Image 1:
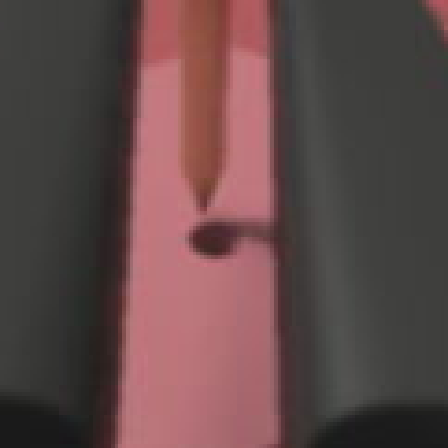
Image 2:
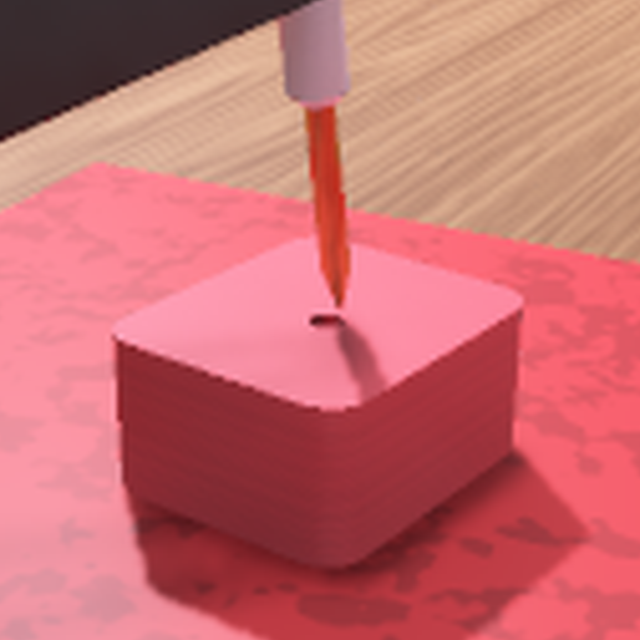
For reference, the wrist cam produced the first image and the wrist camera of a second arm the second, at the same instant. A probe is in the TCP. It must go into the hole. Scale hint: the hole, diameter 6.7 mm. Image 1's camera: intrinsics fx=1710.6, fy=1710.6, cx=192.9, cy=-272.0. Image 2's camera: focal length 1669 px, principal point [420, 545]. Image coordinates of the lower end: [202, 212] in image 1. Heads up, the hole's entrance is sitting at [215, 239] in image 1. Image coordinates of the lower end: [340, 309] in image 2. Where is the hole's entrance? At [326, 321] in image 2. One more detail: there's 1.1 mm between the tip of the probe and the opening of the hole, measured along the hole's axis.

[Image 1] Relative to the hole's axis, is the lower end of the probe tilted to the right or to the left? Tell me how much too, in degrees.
0.0°
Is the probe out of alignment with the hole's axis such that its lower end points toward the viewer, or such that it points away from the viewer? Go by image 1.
Away
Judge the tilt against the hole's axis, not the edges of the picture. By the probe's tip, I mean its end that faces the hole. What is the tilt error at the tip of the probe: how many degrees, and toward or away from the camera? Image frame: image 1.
6.6° away from the camera
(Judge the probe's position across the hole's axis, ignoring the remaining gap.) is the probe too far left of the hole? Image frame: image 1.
yes
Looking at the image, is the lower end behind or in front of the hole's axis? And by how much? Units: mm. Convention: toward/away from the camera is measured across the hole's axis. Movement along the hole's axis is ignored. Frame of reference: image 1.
Behind, 3 mm
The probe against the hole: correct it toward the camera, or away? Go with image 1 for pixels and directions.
toward the camera
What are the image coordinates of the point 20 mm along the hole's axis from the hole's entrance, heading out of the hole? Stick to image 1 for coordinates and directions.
[218, 102]
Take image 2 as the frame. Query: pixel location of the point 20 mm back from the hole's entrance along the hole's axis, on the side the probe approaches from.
[327, 217]
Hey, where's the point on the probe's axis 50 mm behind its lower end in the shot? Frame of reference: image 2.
[312, 41]
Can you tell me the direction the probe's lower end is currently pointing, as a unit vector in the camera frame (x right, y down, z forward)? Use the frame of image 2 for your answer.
[0.07, 0.83, 0.56]
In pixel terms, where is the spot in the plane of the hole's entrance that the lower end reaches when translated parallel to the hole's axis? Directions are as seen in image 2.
[340, 315]
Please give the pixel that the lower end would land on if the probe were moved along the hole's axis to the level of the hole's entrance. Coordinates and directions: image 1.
[202, 220]
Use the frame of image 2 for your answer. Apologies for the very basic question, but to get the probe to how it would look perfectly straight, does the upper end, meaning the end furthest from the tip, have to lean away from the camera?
Yes
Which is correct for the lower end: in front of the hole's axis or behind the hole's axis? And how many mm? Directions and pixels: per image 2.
Behind, 3 mm
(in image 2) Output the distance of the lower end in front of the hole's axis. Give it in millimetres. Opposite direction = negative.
-3
